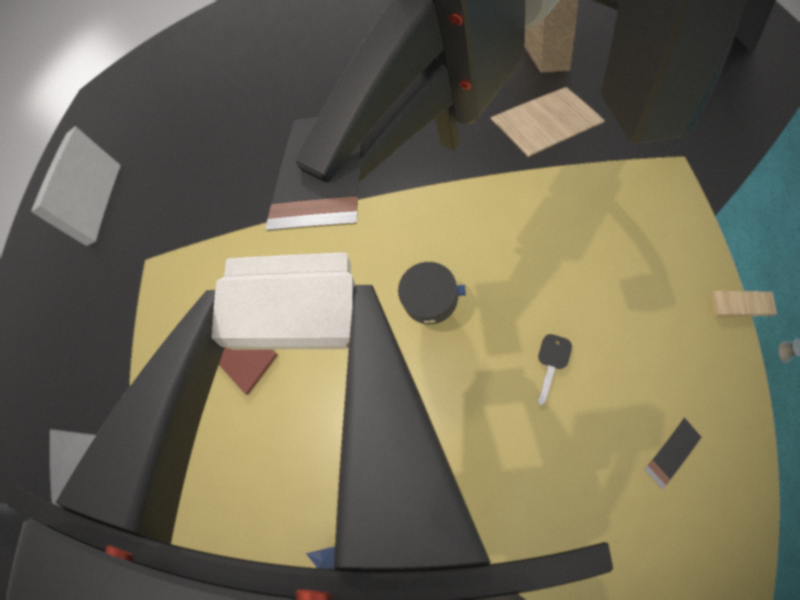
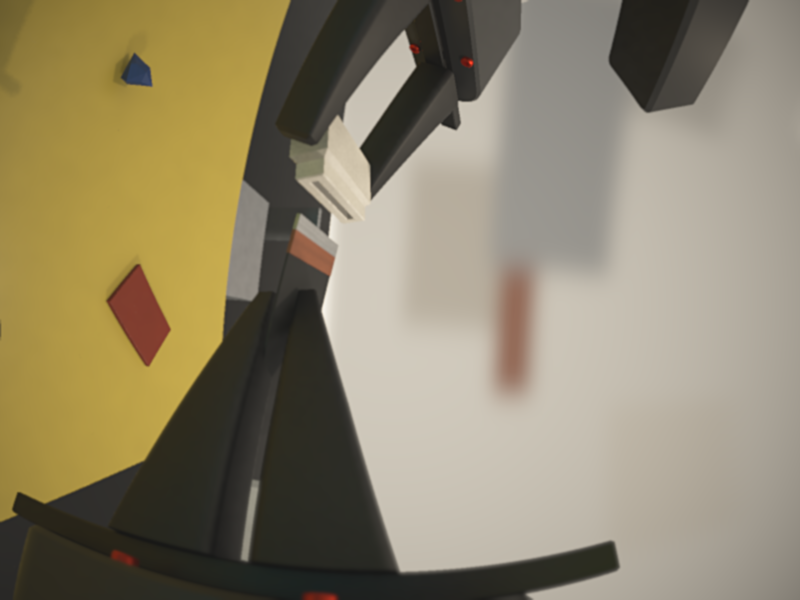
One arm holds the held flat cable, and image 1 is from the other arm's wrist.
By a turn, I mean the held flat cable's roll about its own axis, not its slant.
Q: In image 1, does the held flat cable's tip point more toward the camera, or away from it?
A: Toward
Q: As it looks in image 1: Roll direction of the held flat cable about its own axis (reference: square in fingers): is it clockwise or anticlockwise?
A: Clockwise
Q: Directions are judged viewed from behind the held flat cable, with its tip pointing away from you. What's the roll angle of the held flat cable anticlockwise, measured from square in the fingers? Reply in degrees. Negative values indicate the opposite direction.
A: 11
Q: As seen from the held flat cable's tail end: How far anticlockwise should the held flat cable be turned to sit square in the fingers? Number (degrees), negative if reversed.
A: -11
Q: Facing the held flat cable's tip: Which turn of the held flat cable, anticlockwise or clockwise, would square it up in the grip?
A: Anticlockwise
